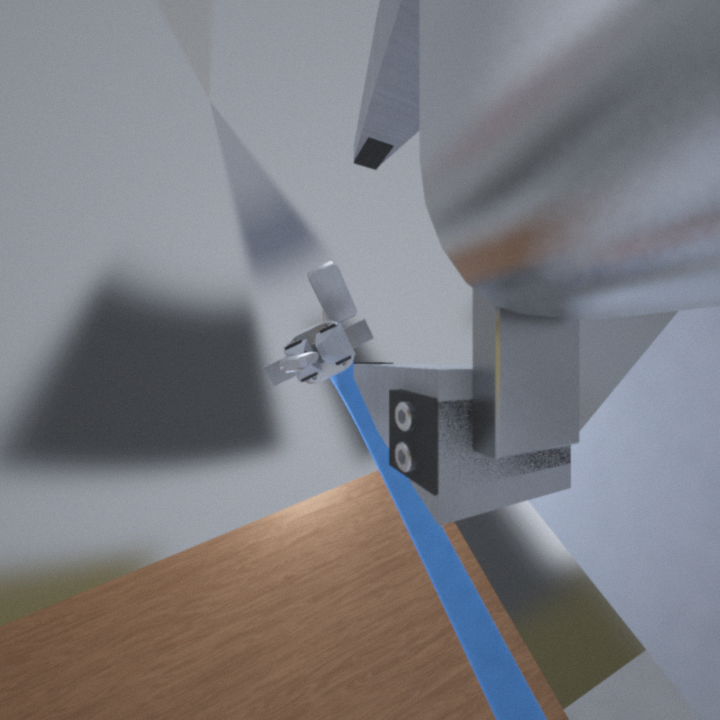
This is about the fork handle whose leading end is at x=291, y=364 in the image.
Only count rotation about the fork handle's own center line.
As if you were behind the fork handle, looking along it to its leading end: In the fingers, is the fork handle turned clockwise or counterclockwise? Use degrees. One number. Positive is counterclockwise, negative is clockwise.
17
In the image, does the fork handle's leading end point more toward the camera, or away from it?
toward
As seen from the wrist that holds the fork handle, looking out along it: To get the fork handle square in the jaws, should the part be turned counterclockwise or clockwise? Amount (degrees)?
clockwise, 17°
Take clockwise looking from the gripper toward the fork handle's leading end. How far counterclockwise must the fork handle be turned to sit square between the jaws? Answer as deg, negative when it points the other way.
-17
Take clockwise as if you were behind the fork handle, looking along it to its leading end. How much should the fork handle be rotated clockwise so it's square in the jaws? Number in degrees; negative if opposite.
17
